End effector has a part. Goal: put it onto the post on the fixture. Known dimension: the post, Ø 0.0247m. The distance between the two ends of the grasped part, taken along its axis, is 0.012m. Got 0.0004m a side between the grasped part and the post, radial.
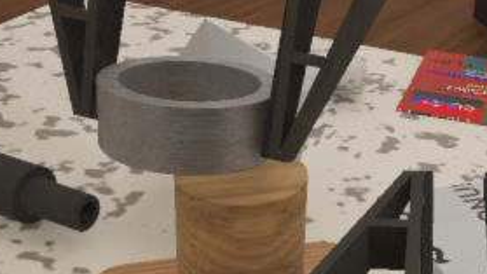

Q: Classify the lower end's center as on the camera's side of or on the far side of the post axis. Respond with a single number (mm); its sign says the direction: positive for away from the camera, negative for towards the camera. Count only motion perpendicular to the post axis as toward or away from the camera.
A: 4.7

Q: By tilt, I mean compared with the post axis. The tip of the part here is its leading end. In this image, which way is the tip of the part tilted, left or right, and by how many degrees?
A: Left, 2 degrees

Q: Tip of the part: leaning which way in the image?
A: Left

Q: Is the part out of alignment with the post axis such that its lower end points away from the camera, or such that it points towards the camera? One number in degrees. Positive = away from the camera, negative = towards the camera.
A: -5

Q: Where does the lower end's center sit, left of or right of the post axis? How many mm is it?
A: Left, 9.5 mm

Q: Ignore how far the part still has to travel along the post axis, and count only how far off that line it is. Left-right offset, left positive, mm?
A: 9.5 mm
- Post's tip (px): [242, 172]
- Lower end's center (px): [190, 143]
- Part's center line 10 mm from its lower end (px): [190, 92]
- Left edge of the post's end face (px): [174, 172]
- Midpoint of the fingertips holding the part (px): [181, 137]
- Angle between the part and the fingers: 15 degrees
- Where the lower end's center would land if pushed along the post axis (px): [190, 161]
